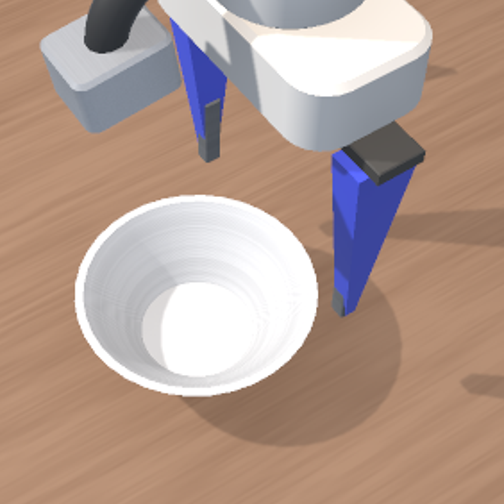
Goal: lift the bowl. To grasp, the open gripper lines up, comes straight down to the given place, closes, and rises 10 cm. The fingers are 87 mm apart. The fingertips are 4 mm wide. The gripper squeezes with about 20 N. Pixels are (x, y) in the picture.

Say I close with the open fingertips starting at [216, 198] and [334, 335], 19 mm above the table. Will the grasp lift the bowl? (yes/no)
no
